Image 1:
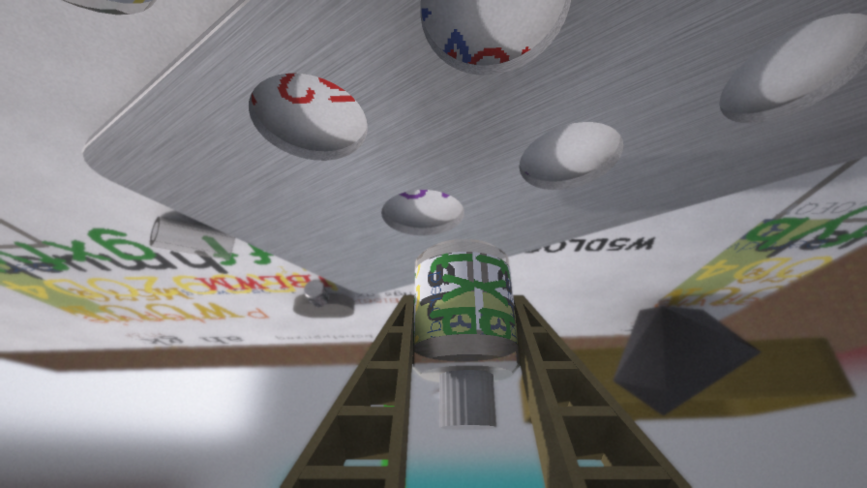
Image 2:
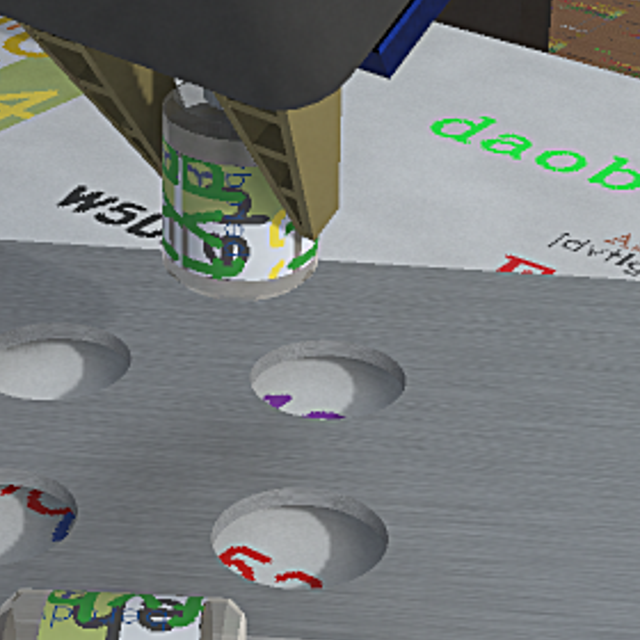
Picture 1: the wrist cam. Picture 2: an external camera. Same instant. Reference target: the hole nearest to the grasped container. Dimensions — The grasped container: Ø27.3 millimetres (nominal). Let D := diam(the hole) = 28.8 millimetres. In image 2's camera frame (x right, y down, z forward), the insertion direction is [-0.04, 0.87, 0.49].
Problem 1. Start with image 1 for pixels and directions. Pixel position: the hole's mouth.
[422, 214]
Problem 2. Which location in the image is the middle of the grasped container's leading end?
[461, 258]
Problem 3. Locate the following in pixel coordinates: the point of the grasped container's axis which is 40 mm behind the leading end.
[467, 403]
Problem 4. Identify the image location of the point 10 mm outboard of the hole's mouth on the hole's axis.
[423, 239]
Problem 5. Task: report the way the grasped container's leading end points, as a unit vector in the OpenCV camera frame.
[0.00, -0.87, 0.49]
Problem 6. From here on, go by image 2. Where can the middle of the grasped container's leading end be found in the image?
[240, 268]
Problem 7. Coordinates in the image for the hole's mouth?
[328, 378]
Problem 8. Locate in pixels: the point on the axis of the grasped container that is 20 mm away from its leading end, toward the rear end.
[241, 167]
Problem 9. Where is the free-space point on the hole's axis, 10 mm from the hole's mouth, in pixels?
[329, 330]
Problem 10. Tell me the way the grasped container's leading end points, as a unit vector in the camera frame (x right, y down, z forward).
[-0.05, 0.86, 0.51]
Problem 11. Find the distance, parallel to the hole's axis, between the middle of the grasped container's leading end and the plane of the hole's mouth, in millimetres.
23.3 mm
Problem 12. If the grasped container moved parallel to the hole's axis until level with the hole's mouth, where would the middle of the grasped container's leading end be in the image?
[239, 381]
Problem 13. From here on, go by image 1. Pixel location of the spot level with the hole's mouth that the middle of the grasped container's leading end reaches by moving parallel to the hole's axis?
[457, 194]
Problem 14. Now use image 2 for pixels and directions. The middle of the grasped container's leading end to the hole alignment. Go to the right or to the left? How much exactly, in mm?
Right, 16.2 mm
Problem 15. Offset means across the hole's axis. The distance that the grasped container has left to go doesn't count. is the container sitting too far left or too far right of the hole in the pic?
too far left
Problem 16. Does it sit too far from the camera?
No.
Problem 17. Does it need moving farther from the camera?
Yes.
